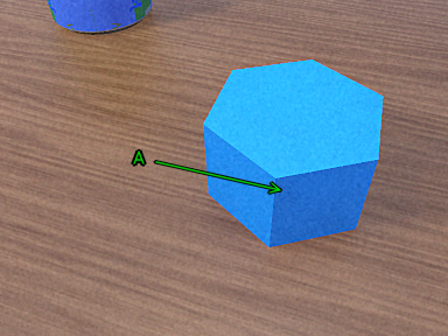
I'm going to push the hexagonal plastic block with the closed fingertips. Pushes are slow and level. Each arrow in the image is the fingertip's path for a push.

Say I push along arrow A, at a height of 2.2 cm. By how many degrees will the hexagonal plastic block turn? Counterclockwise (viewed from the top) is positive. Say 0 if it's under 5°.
31
